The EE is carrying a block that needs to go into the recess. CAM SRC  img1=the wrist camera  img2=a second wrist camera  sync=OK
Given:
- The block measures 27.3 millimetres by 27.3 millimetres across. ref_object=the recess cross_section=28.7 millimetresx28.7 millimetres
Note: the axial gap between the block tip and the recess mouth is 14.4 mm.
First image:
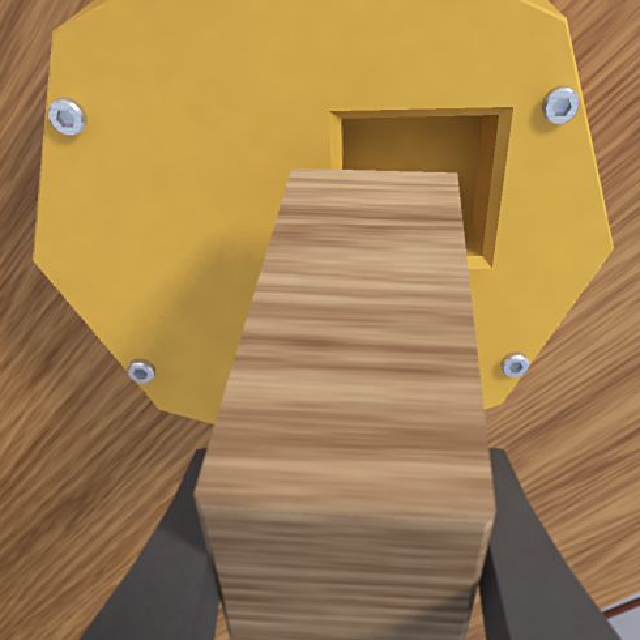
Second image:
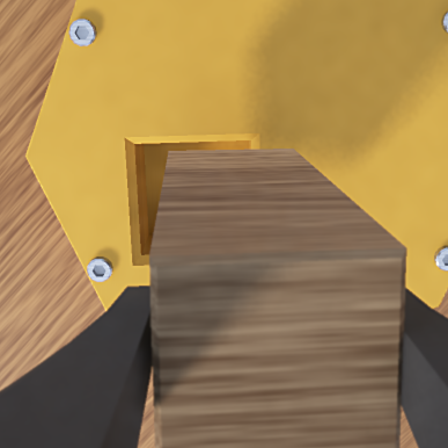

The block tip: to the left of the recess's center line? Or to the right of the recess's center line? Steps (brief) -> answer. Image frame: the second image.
Tip at (231, 209), recess at (194, 200)
Gap along the axis ≈ 14.4 mm
Pushed straight in, it lands at (231, 192)
Its miss has a component of 35.6 px to the right
Scale that way ≈ 4.05 px/mm
Offset = 35.6 / 4.05 = 8.8 mm
Answer: right
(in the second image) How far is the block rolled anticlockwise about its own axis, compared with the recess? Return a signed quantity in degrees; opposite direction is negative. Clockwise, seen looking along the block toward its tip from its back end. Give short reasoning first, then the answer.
Across its tip, its midline runs from (173, 211) to (288, 208)
Matched to the recess, that would run from (173, 212) to (288, 206)
So it's rolled about 1° clockwise
Answer: -1
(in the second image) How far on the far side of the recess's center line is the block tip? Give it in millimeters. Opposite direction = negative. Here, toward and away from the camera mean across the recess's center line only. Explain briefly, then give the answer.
The second image: tip at (231, 209), recess at (194, 200)
The first image: tip at (372, 241), recess at (417, 196)
Let g be the gap along the axis, d the offset away from the second image's camera, and s the offset to the right in the second image
s ≈ 8.8 mm
In the second image it looks 0.4 mm out along the axis: 0.28 g + 0.96 d - 0.1 s = 0.4
In the first image it looks 6.1 mm out along the axis: 0.43 g - 0.86 d - 0.28 s = 6.1
Solving: g = 14.3 mm, d = -2.8 mm
Answer: -2.8
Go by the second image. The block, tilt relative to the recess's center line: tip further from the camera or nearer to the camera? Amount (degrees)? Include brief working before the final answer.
Tip at (231, 209)
50 mm back along its center line: (258, 300)
If it were straight, that would be at (234, 312)
The difference has a component of 12.5 px nearer to the camera
At about 6.69 px/mm, that's 12.5 / 6.69 = 1.9 mm
Its back end leans asin(1.9 / 50) = 2° that way, so its tip points further from the camera
Answer: further, 2°
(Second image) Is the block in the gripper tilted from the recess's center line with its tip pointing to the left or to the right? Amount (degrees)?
left, 4°
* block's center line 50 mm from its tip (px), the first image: (355, 447)
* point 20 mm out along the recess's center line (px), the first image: (425, 247)
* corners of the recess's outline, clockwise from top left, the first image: (340, 122), (500, 118), (483, 260), (344, 263)
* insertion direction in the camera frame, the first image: [0.00, -0.66, 0.75]
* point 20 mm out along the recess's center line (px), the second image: (189, 226)
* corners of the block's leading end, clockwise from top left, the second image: (172, 153), (289, 151), (288, 263), (175, 267)
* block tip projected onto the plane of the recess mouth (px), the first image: (370, 205)
